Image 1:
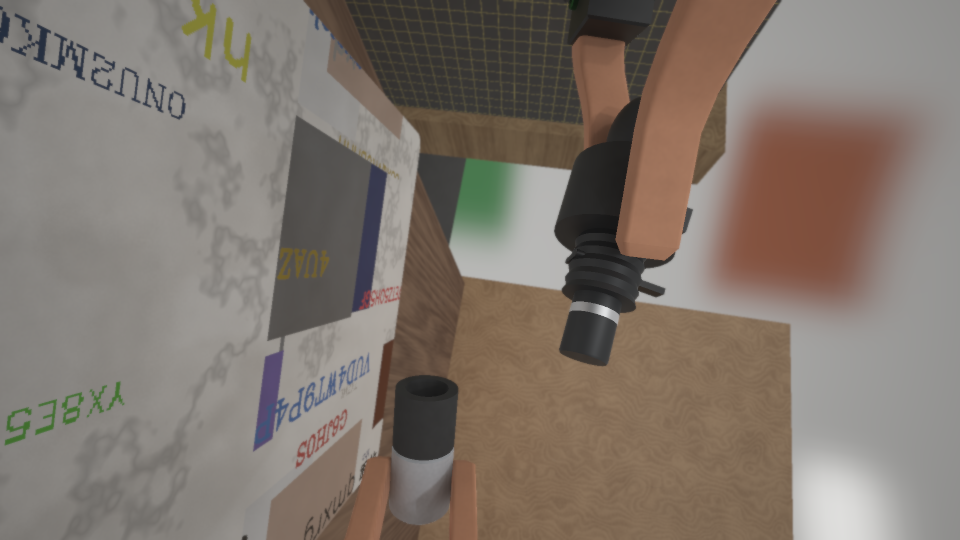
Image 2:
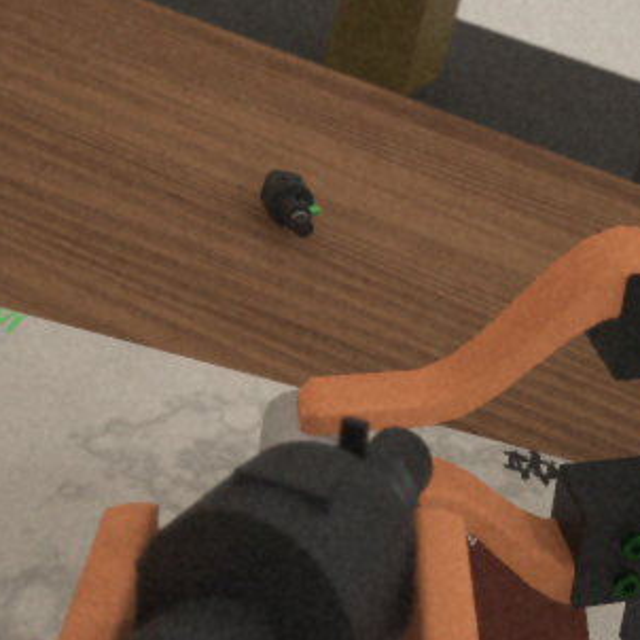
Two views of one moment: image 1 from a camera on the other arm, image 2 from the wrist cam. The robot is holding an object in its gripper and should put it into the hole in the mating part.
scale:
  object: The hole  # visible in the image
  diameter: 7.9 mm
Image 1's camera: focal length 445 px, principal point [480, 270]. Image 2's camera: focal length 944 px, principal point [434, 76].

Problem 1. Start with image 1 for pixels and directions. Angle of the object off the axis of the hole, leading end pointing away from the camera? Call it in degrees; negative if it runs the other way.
-27
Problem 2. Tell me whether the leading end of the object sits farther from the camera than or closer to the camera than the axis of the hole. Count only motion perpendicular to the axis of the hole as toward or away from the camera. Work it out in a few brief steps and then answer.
Image 1: leading end at [582, 358], hole at [427, 387]
Image 2: leading end at [400, 460], hole at [288, 546]
Let g be the gap along the axis, d the offset away from image 1's camera, and s the offset to the right in image 1
s ≈ 25.6 mm
In image 1 it looks 5.2 mm out along the axis: 0.91 g + 0.4 d - 0.07 s = 5.2
In image 2 it looks 11.0 mm across the axis (right is positive): -1.0 d + 0.08 s = 11.0
Solving: g = 11.6 mm, d = -9.0 mm
So: Closer
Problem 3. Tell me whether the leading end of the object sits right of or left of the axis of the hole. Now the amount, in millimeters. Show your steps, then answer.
Leading end at [582, 358], hole at [427, 387]
Gap along the axis ≈ 11.6 mm
Pushed straight in, it lands at [574, 427]
Its miss has a component of 149.3 px right
Scale that way ≈ 5.84 px/mm
Offset = 149.3 / 5.84 = 25.6 mm
So: Right, 25.6 mm
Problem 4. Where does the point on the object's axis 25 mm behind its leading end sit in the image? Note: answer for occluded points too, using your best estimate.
[618, 218]
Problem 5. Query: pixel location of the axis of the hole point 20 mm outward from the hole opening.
[434, 280]
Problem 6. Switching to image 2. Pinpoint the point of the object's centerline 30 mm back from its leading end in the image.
[259, 617]
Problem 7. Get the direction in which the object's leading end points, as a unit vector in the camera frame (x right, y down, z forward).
[0.33, -0.02, 0.94]
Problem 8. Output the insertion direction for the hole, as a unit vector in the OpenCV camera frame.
[-0.06, -0.34, 0.94]
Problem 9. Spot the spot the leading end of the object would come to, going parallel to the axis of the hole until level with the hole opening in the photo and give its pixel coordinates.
[398, 390]
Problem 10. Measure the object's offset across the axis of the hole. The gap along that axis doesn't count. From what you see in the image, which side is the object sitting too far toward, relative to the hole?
The right
